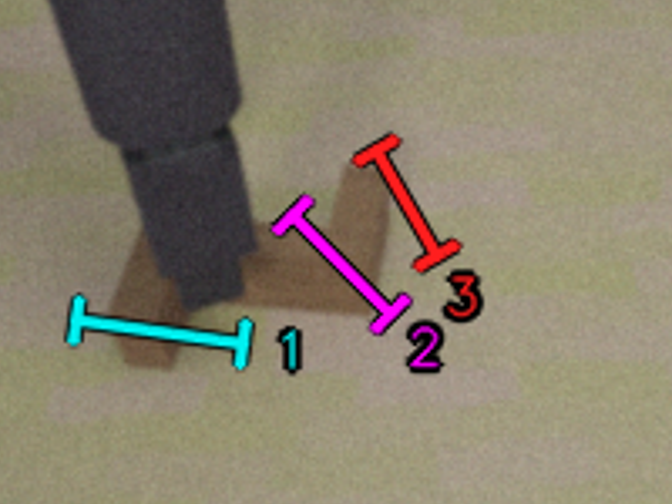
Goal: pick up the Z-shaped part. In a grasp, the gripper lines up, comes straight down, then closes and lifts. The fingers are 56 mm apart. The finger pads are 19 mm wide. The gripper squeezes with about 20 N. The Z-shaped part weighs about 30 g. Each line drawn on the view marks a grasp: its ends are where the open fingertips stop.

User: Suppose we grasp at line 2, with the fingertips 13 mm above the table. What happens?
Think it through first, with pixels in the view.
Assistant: Open fingertips: (292, 215) and (390, 314)
Way in: clear.
The fingers overlap it by 12 mm from their tips.
Width at the pads: 30 mm
Once gripped, the pads press on it about 20° from head-on.
Weight: about 30 g
Center of mass: (260, 265), 27 mm horizontally from the middle of where it's gripped
The pads can hold that.
Answer: It's held firmly, and lifts cleanly.
